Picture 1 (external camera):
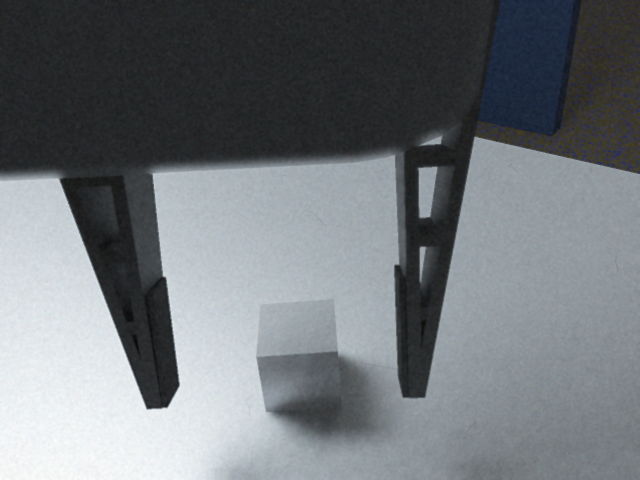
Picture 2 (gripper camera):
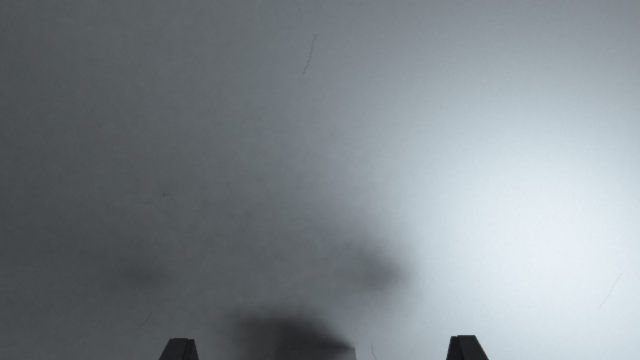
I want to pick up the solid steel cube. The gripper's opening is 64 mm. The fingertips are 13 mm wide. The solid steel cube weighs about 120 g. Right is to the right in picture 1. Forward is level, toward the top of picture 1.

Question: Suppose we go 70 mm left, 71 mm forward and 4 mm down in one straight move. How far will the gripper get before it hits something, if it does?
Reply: About 25 mm
